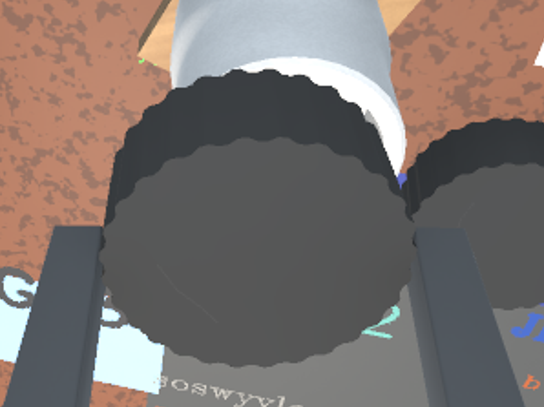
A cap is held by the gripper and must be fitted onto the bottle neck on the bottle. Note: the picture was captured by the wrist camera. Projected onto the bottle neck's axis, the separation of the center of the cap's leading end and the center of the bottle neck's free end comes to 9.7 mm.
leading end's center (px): [248, 190]
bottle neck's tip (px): [285, 159]
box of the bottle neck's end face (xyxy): [174, 65, 401, 235]
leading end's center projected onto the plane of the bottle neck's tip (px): [248, 154]
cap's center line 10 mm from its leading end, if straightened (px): [249, 232]
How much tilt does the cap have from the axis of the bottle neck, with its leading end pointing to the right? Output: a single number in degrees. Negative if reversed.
-3
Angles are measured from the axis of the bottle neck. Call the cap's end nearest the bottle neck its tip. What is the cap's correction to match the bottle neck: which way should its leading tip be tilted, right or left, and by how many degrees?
Right, 3 degrees
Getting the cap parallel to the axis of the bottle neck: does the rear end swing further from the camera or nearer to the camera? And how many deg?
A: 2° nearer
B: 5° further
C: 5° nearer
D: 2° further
B
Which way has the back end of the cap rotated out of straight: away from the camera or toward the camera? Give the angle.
Toward the camera, 5°
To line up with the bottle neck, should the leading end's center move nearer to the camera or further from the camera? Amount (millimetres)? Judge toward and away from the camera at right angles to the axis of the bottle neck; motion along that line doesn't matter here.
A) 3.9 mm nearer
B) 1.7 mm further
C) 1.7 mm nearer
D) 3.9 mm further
B
